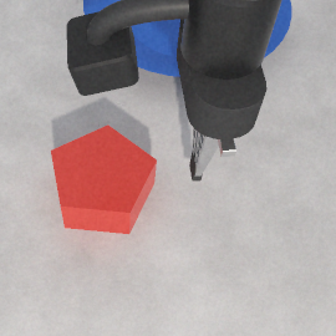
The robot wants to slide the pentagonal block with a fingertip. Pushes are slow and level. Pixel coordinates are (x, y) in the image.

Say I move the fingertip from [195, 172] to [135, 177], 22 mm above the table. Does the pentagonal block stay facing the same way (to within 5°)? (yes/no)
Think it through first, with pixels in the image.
In the image, it goes mostly left.
The center of mass is at [101, 181].
The push's line passes through the center of mass.
Pushing left, through the center of mass, slides it with almost no turn.
Answer: yes
